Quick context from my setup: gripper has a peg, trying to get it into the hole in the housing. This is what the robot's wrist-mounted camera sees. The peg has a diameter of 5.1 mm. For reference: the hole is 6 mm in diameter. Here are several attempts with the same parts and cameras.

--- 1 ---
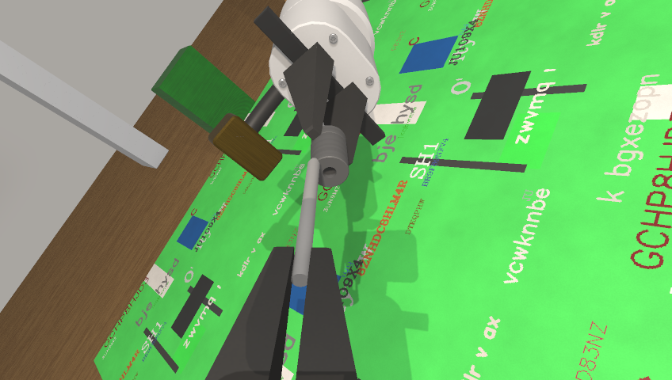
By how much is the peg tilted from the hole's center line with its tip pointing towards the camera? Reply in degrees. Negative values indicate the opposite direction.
-6
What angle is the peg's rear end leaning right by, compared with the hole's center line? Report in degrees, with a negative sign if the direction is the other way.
-3
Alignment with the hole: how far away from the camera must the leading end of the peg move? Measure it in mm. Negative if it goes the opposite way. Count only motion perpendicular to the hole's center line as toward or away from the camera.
6.5
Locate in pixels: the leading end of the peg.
[314, 160]
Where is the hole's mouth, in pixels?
[329, 172]
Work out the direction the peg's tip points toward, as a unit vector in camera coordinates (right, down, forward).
[0.01, -0.55, 0.83]

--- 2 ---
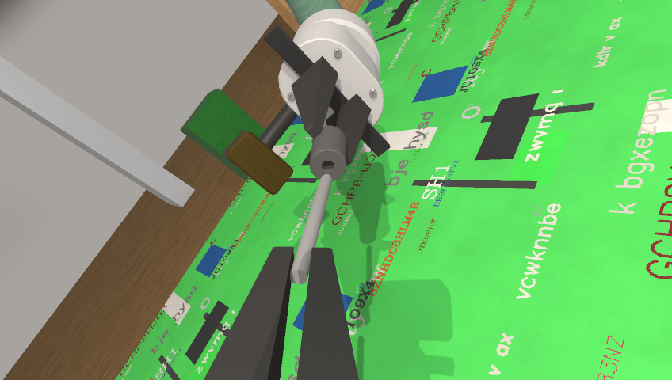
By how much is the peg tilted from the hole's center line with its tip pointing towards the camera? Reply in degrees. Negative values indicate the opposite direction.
-8
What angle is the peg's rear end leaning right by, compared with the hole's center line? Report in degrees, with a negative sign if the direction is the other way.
-5
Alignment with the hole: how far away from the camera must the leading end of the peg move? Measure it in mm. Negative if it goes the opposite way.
1.1
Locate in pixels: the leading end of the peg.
[327, 177]
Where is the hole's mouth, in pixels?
[328, 166]
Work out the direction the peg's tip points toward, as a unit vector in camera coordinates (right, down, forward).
[0.09, -0.44, 0.90]

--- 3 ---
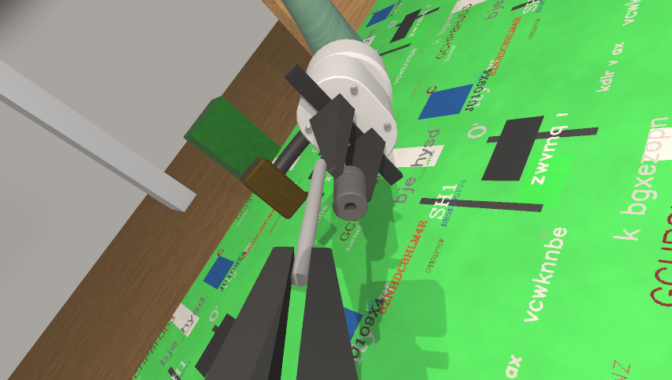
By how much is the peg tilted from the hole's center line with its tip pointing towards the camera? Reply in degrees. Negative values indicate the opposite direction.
0
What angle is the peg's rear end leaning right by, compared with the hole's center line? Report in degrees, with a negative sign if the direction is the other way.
-3
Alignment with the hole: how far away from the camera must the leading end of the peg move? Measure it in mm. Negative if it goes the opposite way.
29.6
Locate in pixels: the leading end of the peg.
[321, 161]
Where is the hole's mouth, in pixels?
[350, 207]
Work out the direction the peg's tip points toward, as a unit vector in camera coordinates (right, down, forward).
[0.06, -0.54, 0.84]

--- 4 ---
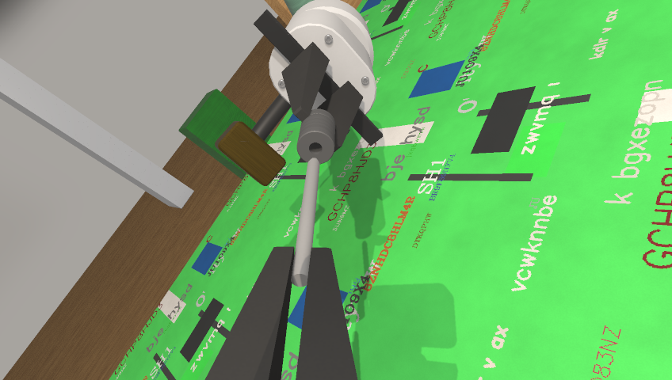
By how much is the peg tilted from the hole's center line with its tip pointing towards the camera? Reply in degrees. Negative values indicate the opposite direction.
0
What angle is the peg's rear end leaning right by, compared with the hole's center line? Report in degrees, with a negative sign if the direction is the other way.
0
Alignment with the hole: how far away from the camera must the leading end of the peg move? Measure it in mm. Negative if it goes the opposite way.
0.0
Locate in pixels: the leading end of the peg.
[314, 160]
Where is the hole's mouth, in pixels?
[315, 148]
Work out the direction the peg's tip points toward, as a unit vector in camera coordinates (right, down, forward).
[0.01, -0.55, 0.83]

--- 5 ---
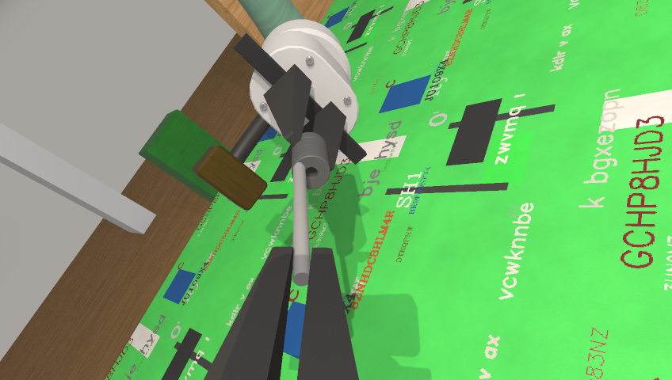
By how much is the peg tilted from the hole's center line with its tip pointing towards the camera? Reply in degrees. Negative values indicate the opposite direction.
0
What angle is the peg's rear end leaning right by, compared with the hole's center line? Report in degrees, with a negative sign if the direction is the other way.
0
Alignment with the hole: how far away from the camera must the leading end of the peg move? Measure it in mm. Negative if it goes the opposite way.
5.4
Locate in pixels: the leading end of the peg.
[299, 165]
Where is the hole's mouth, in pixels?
[311, 173]
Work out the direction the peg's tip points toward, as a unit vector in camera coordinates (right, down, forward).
[-0.09, -0.52, 0.85]

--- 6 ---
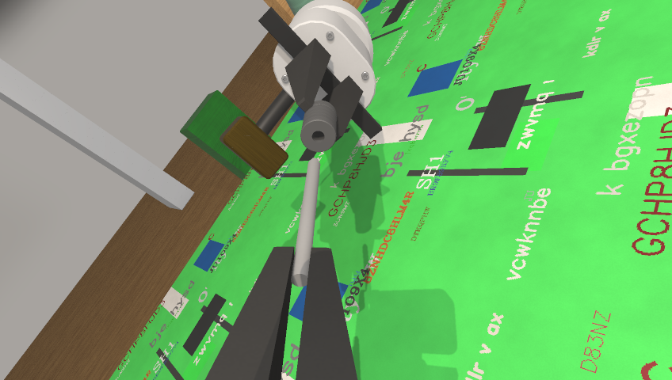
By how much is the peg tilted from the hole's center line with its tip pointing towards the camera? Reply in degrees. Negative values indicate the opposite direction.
0
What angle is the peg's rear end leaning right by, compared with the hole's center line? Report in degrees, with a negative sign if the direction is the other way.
0
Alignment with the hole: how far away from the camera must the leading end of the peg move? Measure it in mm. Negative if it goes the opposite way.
-0.1
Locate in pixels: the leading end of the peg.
[314, 161]
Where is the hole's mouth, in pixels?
[318, 136]
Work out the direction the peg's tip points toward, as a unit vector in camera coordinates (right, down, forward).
[0.01, -0.55, 0.83]

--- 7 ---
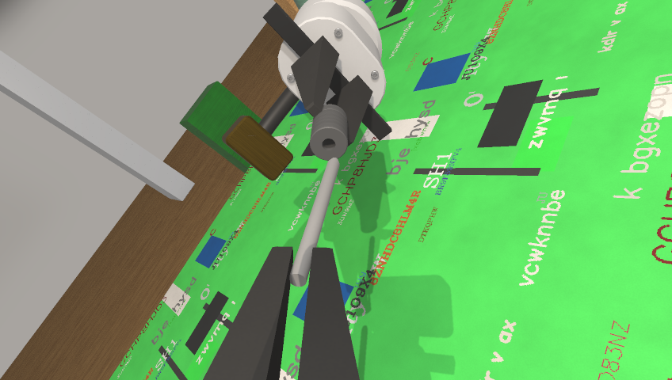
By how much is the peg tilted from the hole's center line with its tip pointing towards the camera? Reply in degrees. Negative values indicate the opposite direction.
0
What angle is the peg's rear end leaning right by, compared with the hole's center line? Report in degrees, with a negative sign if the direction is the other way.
-8
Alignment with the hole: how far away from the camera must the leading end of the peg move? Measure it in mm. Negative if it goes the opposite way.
-1.1
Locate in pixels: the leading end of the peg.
[334, 160]
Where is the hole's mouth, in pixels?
[328, 144]
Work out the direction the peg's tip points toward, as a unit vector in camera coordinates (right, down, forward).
[0.15, -0.55, 0.82]

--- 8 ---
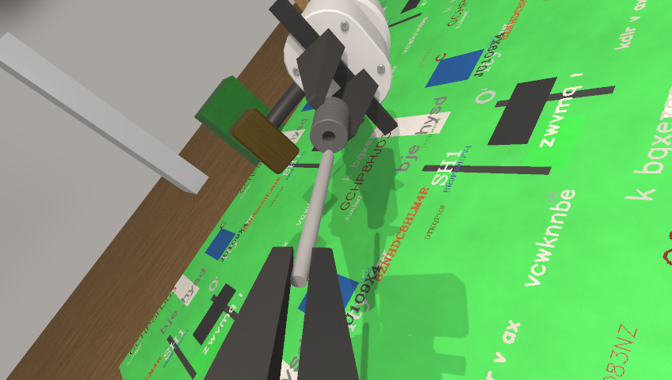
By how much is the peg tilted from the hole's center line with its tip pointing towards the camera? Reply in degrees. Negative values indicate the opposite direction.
3
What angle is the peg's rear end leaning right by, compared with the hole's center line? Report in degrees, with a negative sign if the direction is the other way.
-3
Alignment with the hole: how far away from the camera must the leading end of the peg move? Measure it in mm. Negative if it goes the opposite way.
-0.7
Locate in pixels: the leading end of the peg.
[329, 153]
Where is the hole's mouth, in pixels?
[328, 137]
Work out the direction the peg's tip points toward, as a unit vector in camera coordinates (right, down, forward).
[0.11, -0.60, 0.79]
